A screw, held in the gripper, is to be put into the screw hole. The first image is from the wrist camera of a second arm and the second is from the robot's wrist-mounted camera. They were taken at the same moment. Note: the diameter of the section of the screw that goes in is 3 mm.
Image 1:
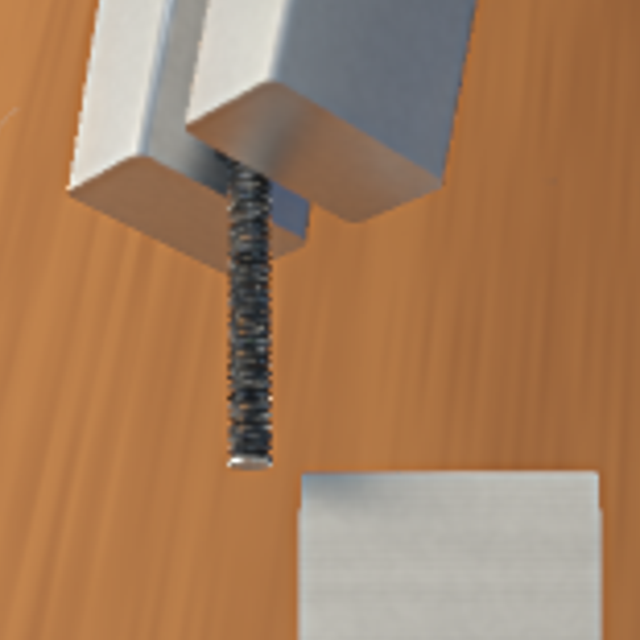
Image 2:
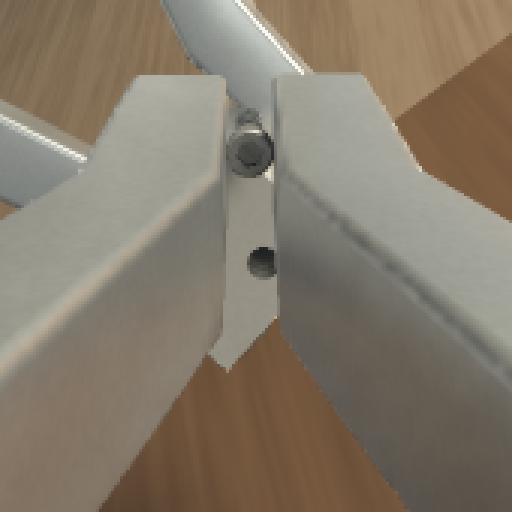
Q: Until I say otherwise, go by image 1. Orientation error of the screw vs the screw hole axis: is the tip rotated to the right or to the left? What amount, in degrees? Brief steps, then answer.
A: Tip at [250, 465]
20 mm back along its center line: [249, 170]
If it were straight, that would be at [254, 170]
The difference has a component of 5.0 px to the left
At about 15.12 px/mm, that's 5.0 / 15.12 = 0.3 mm
Its tail end leans asin(0.3 / 20) = 1° that way, so its tip points to the right
=> 1° right

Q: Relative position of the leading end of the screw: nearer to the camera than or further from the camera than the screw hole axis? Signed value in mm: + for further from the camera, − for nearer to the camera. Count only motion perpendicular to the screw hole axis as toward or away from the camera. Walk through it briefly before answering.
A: Image 1: tip at [250, 465], screw hole at [419, 505]
Image 2: tip at [249, 121], screw hole at [263, 263]
Let g be the gap along the axis, d the offset away from image 1's camera, and s the offset to the right in image 1
s ≈ -11.6 mm
In image 1 it looks 2.6 mm out along the axis: 0.98 g - 0.19 d - 0.01 s = 2.6
In image 2 it looks -1.6 mm across the axis (right is positive): 0.77 d - 0.63 s = -1.6
Solving: g = 0.3 mm, d = -11.6 mm
=> -11.6

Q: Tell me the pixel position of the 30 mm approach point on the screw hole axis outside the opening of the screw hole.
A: [420, 110]

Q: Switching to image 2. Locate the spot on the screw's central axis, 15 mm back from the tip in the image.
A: [249, 140]

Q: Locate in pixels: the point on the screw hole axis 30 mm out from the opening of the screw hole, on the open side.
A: [264, 348]

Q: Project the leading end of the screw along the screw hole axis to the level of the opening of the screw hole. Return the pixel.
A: [249, 121]

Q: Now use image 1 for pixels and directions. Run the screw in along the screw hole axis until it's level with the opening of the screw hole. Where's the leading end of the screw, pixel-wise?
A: [250, 469]
